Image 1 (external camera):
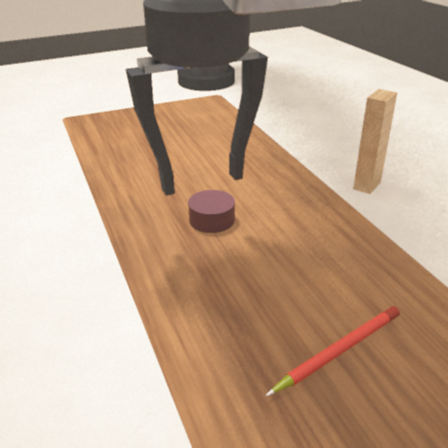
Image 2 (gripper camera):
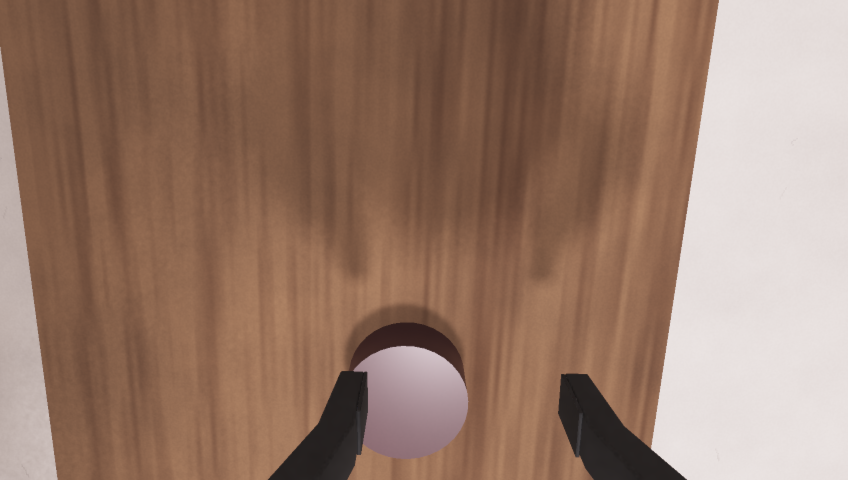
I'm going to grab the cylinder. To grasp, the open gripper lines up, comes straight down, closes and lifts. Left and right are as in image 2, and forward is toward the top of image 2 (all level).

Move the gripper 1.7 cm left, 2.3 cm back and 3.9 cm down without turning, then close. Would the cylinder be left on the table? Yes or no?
No

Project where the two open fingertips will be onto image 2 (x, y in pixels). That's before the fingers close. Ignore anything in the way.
(328, 396) and (481, 398)

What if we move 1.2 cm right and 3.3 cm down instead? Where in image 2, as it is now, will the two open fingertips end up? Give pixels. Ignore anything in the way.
(413, 342) and (575, 344)

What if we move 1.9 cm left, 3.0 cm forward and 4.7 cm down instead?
(322, 243) and (479, 245)

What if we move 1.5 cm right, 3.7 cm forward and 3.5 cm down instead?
(421, 231) and (589, 233)

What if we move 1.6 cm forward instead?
(366, 338) and (562, 340)

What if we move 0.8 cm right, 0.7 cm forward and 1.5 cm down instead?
(399, 345) and (577, 347)
